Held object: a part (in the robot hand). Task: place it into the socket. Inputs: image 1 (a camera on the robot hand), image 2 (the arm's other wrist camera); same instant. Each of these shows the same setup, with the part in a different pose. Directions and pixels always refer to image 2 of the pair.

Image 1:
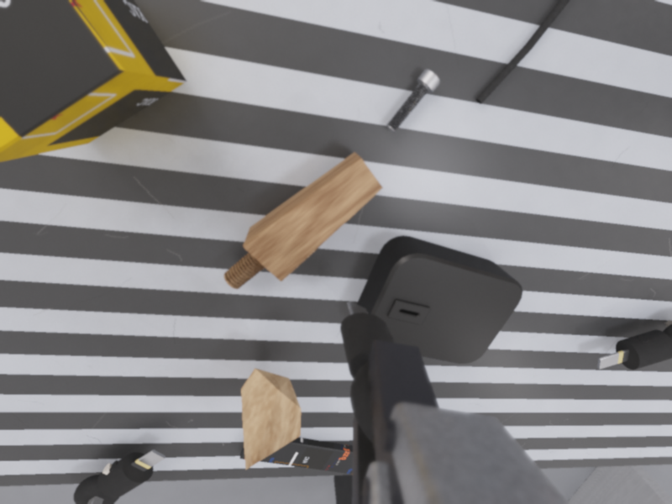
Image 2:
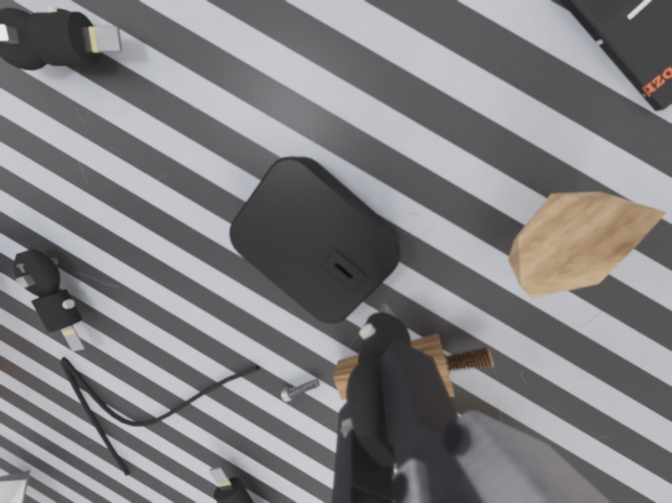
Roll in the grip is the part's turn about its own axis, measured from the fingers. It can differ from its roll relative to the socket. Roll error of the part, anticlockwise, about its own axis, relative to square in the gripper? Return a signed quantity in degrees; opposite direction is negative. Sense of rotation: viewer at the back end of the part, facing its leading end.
-21.9

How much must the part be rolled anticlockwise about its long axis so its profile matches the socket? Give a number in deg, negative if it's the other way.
11.9

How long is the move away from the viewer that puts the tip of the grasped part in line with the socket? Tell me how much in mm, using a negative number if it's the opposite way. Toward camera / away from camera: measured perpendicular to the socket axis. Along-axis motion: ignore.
-12.7

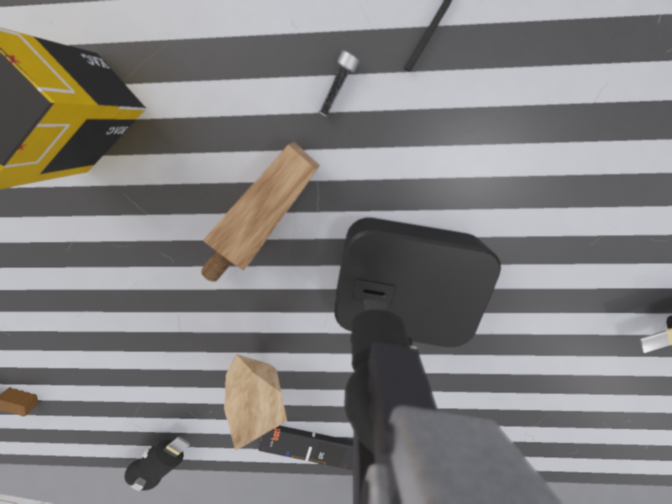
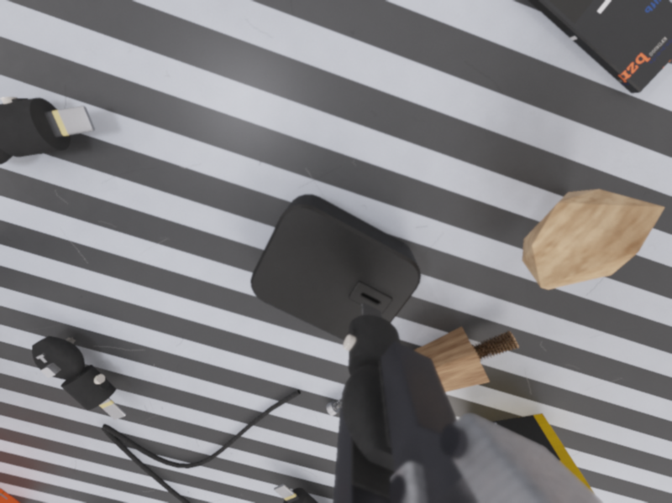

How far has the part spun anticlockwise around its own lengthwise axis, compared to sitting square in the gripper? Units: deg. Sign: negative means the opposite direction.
0.0

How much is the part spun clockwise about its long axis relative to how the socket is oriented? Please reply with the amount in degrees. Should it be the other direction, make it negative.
0.0

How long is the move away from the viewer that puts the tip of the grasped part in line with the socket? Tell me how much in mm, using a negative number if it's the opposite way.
0.0

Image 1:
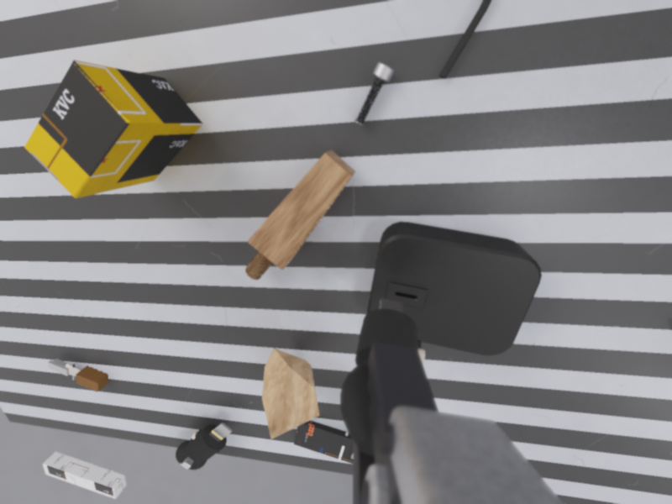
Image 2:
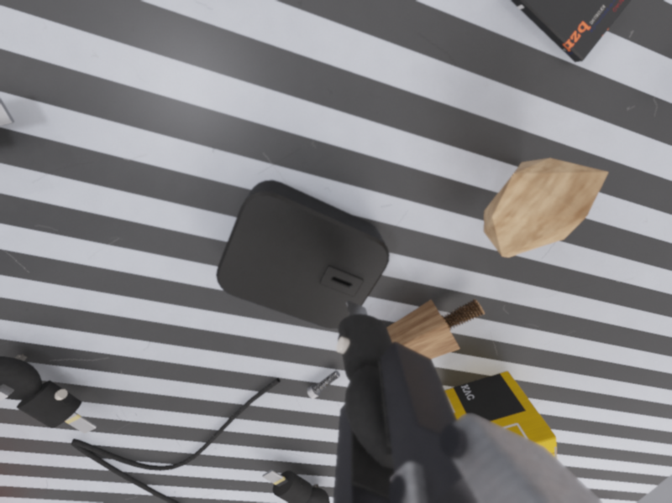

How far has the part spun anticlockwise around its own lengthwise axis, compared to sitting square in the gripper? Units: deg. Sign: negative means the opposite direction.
-0.1

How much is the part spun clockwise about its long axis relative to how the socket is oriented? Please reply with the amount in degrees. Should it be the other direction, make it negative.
2.0

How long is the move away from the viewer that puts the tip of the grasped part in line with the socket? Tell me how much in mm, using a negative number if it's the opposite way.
-6.0

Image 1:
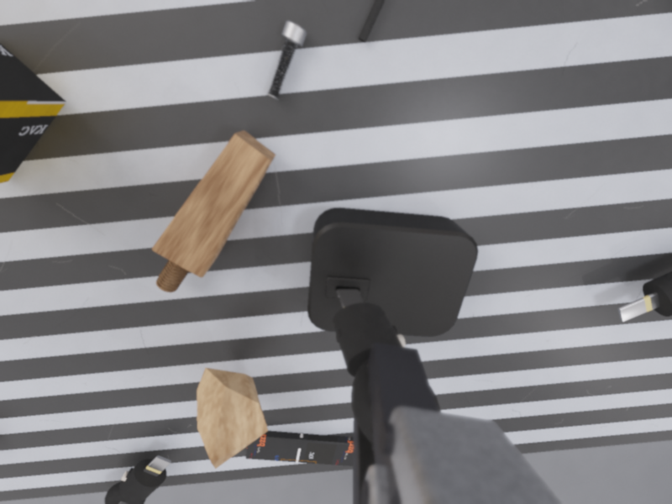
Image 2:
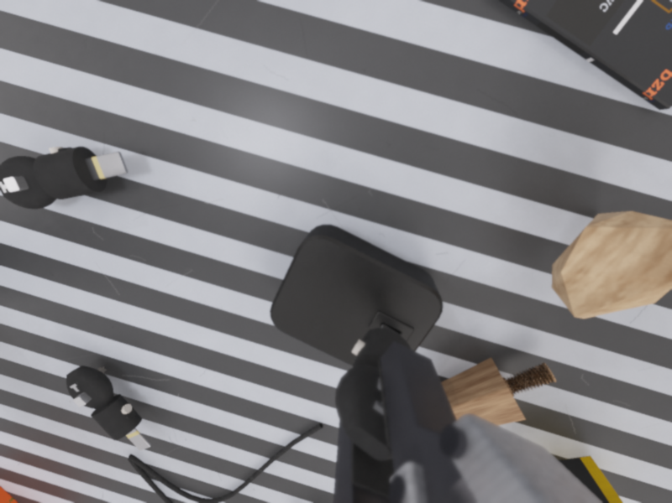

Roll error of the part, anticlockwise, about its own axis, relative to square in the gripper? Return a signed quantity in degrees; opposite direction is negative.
0.8

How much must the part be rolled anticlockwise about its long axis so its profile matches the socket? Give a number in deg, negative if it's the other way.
3.1

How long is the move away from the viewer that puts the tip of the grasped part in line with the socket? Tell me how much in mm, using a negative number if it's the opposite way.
-0.1

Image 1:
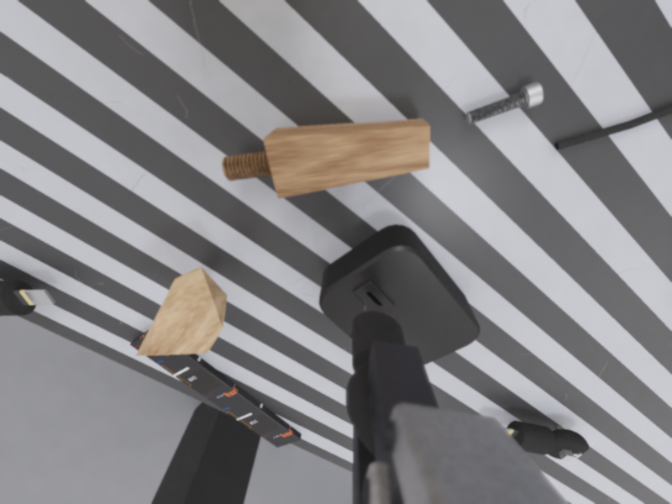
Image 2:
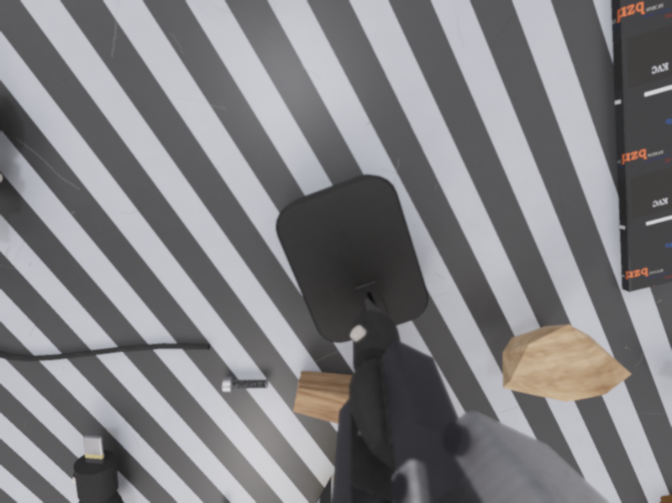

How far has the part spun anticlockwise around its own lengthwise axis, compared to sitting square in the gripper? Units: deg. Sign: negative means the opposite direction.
-18.4

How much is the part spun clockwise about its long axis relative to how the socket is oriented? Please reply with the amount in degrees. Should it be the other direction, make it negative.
-22.8

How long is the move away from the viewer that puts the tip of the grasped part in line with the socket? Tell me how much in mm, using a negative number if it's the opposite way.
0.0
